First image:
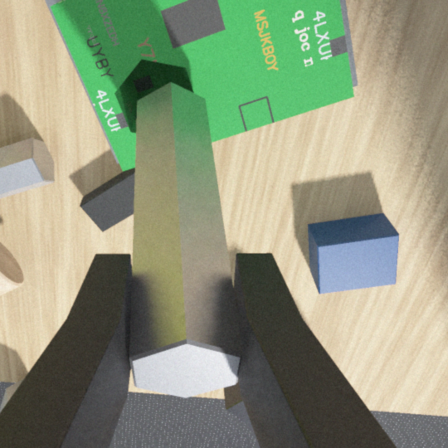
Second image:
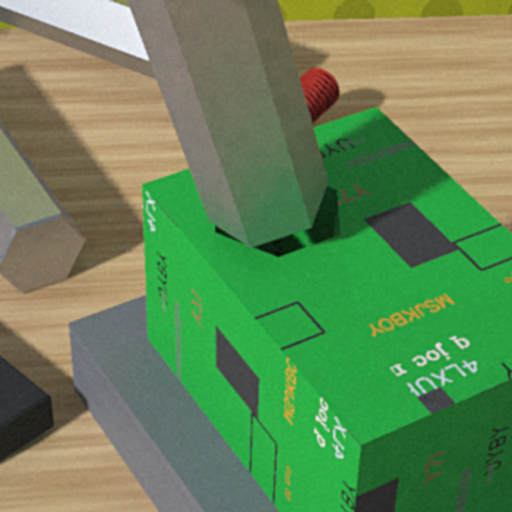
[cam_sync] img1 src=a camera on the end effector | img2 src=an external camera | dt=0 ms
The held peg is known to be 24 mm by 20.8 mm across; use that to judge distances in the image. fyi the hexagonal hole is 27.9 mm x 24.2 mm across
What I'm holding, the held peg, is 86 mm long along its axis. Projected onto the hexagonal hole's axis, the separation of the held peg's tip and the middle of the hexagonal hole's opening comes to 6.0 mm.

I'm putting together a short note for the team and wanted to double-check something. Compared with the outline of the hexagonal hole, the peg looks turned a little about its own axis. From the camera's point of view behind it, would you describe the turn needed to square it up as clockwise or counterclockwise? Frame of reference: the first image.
Counterclockwise
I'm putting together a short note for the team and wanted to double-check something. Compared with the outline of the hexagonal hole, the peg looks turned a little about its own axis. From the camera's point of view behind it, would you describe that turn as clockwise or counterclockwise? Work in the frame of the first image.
Clockwise
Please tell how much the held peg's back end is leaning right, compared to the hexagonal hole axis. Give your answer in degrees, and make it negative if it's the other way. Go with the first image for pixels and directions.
4
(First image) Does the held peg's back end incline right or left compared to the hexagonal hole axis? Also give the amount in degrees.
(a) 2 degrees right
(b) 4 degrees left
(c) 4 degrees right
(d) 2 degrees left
c
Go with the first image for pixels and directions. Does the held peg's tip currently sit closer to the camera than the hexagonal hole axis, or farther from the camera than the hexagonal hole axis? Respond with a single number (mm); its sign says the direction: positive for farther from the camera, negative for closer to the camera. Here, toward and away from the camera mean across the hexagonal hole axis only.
2
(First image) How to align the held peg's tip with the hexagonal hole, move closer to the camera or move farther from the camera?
closer
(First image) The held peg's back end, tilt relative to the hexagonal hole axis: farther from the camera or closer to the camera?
farther
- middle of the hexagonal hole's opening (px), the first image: (157, 101)
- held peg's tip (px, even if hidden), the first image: (171, 115)
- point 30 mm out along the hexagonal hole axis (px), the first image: (152, 134)
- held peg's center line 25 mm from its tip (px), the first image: (174, 166)
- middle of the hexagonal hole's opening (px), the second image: (277, 210)
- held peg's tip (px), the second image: (269, 203)
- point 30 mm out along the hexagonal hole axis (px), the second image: (282, 83)
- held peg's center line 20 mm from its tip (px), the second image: (244, 126)
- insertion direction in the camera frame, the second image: [-0.05, 0.71, 0.70]
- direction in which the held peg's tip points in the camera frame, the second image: [0.20, 0.62, 0.76]
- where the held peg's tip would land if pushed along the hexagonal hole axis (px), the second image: (268, 227)
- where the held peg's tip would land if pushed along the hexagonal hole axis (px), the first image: (171, 109)
